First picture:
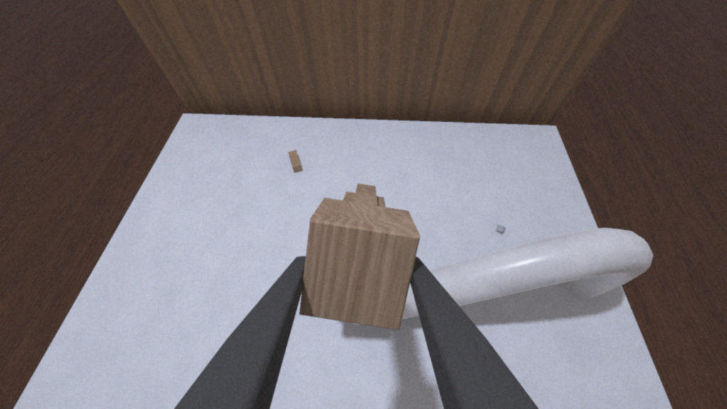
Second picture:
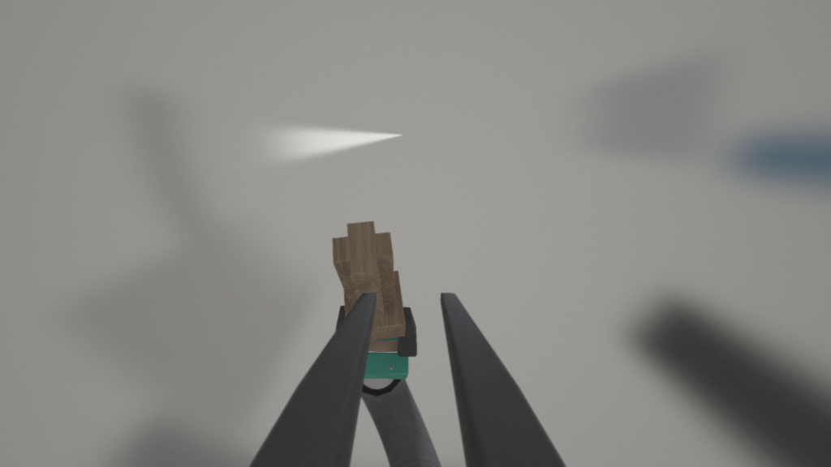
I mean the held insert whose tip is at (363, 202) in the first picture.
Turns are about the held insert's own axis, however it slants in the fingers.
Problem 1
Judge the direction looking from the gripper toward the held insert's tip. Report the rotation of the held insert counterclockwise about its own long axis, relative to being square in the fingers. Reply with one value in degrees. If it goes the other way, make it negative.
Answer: -8.4
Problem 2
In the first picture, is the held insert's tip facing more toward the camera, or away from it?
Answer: away
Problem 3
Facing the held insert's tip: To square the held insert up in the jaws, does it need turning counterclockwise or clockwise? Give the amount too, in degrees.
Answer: 8.4 deg clockwise
